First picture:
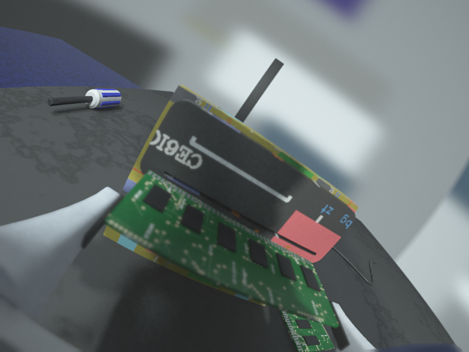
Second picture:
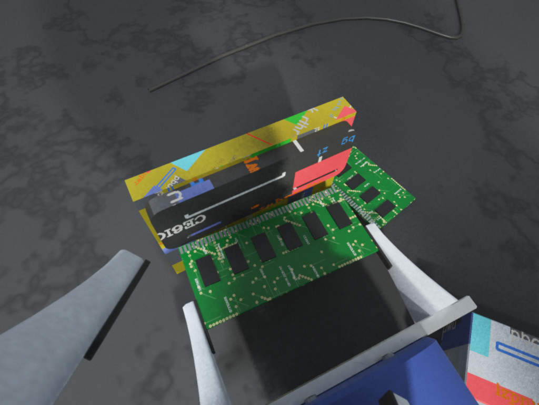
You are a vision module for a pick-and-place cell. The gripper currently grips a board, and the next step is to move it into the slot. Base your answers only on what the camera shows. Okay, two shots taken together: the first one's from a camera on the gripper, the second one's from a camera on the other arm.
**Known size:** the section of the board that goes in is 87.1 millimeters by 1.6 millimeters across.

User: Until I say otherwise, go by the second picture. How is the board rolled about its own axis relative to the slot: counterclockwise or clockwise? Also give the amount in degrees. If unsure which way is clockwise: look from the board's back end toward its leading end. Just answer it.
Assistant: 0 deg
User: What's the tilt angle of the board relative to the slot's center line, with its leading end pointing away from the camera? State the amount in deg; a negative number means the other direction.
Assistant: 1
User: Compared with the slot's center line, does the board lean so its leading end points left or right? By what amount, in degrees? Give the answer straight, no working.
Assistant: Right, 3 deg
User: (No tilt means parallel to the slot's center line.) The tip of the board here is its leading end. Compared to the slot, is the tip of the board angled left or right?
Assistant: Right.
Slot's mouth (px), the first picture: (250, 220)
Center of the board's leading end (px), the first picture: (238, 224)
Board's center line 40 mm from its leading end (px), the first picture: (242, 292)
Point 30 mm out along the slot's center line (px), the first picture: (260, 265)
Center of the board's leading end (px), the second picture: (261, 215)
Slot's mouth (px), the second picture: (267, 201)
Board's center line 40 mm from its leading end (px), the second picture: (297, 286)
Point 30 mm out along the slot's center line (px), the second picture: (297, 249)
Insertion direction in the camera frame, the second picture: [-0.48, -0.76, 0.43]
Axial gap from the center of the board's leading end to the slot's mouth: 5.1 mm
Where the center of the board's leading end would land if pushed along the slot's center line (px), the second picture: (256, 207)
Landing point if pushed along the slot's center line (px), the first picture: (237, 217)
